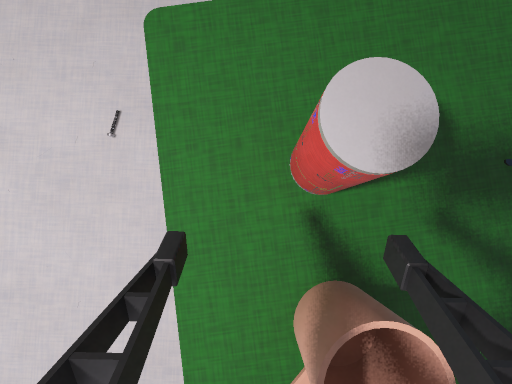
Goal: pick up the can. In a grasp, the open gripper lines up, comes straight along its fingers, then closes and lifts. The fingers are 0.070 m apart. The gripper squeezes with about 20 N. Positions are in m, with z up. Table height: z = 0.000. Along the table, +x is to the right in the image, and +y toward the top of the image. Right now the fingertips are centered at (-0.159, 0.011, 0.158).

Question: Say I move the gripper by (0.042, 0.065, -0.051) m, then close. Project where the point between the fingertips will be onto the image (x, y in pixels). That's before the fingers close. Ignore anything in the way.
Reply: (354, 112)

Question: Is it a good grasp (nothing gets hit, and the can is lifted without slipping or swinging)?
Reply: Yes

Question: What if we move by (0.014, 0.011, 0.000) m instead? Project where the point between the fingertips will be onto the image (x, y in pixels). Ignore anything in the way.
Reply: (324, 213)
